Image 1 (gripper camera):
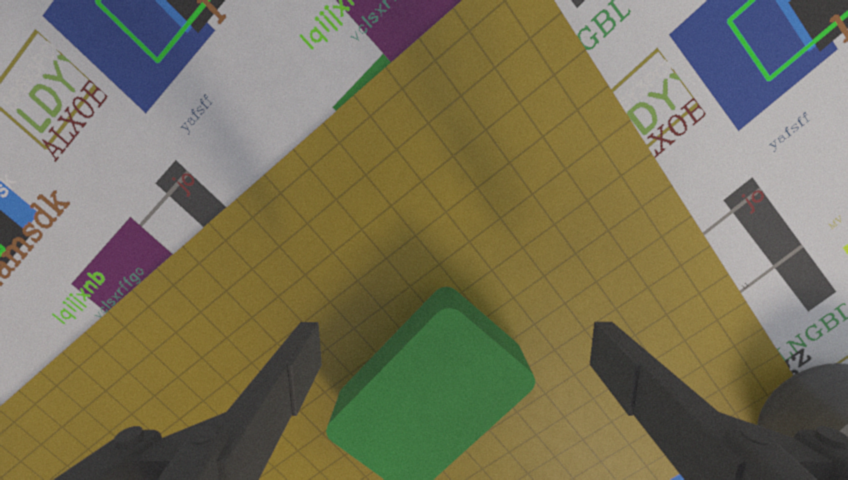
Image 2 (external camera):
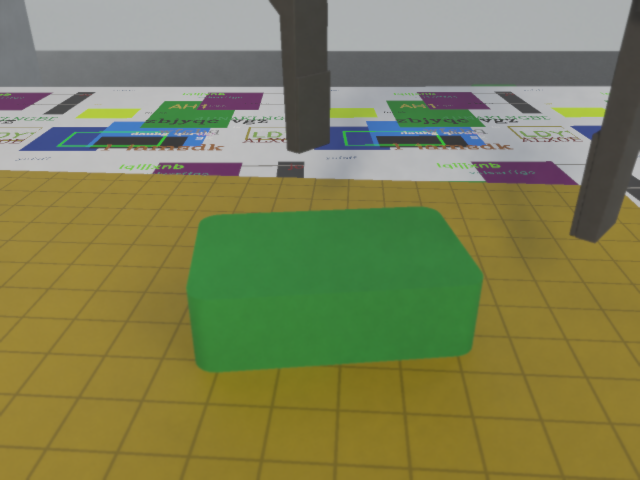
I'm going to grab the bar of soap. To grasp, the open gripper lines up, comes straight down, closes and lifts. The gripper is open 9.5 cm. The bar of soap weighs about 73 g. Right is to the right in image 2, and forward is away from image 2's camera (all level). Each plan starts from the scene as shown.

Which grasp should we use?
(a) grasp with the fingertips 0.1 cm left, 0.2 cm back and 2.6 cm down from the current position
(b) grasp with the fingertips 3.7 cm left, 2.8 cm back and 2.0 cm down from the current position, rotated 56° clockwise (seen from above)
(b)

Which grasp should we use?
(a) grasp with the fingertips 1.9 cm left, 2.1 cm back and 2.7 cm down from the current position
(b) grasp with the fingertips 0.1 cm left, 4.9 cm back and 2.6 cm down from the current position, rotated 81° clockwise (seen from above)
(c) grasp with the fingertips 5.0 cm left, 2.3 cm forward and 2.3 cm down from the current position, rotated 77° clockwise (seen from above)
(a)

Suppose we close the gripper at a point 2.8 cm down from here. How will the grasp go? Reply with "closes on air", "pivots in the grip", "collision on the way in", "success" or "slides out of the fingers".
slides out of the fingers

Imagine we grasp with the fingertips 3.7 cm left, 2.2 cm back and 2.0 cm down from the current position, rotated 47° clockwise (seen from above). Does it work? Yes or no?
Yes

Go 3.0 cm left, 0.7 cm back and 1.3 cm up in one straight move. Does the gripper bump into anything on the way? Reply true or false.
false

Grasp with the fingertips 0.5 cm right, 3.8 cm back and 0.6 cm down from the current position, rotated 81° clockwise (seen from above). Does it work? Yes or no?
No

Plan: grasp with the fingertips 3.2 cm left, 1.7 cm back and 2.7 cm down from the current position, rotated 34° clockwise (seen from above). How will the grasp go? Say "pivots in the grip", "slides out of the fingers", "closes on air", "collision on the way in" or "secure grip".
secure grip

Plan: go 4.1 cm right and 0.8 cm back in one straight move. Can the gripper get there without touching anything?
Yes.

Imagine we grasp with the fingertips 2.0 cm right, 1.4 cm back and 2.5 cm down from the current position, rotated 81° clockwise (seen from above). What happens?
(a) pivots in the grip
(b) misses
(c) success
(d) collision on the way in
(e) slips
e

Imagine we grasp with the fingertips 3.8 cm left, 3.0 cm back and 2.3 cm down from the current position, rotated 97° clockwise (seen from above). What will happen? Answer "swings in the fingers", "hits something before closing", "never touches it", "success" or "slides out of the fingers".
hits something before closing
